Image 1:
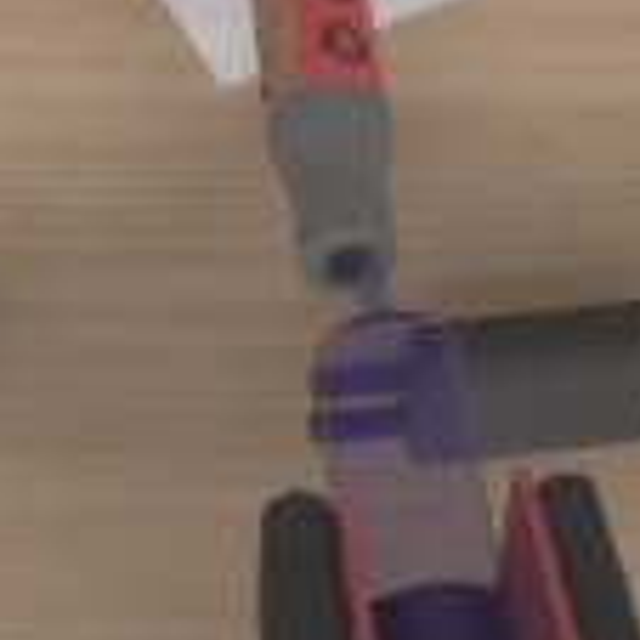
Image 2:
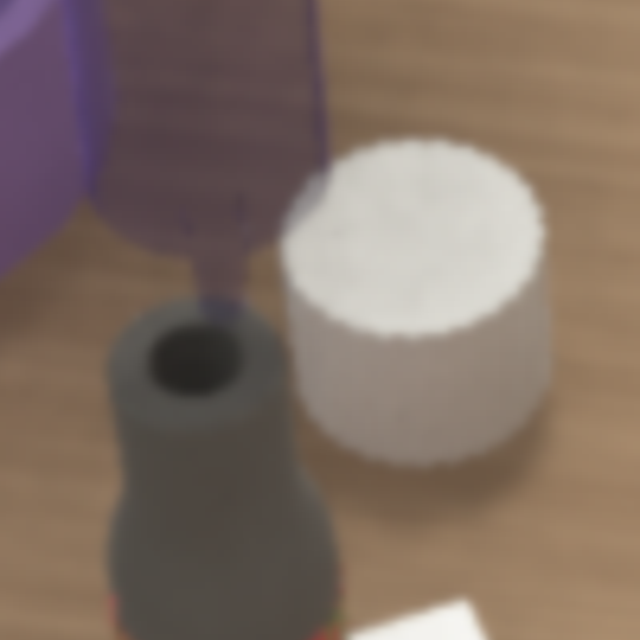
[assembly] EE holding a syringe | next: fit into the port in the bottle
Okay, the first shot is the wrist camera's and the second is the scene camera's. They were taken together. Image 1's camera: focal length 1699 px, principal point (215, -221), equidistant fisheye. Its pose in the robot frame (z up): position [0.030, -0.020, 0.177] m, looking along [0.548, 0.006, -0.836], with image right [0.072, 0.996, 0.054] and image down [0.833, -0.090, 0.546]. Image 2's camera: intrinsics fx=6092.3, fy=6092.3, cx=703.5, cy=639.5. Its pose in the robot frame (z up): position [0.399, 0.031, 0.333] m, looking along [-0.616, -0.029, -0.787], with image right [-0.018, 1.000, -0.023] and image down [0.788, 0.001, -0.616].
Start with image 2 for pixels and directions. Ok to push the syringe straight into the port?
No. Shift the syringe 2.1 mm left and 2.4 mm to the near side. Then slide it straight in.
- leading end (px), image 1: (367, 259)
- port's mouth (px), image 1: (349, 265)
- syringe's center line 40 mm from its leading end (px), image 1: (426, 601)
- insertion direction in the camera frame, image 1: [-0.05, -0.55, 0.84]
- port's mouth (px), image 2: (195, 359)
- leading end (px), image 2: (223, 305)
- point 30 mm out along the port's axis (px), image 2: (147, 3)
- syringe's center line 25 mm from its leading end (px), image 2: (192, 15)
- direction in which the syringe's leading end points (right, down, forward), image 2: [0.01, 0.60, 0.80]
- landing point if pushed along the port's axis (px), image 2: (226, 324)
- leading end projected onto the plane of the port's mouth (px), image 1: (365, 246)
